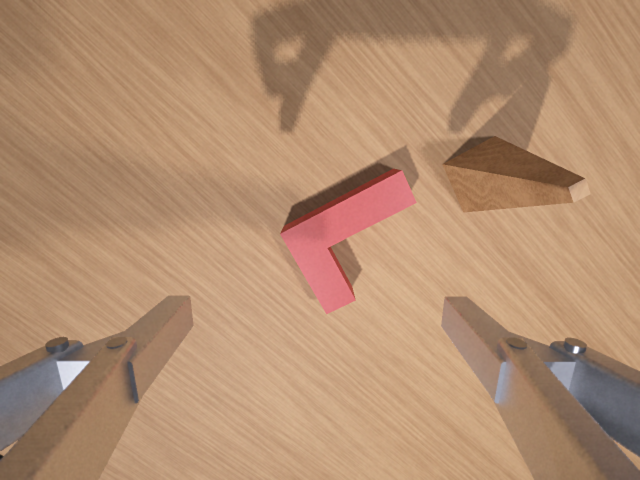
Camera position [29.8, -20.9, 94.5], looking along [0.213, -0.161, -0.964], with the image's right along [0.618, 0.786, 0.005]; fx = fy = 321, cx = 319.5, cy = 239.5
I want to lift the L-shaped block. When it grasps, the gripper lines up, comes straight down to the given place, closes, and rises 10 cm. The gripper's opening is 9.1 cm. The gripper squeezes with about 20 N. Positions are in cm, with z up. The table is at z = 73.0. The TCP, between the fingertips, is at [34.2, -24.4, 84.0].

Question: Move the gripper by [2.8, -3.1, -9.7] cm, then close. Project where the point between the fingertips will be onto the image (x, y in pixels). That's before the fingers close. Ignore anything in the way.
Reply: [308, 297]

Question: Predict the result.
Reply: It's held firmly, and lifts cleanly.

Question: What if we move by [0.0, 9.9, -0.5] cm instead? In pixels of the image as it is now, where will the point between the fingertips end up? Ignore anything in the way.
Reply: [554, 135]

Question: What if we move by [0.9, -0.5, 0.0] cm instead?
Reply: [322, 336]
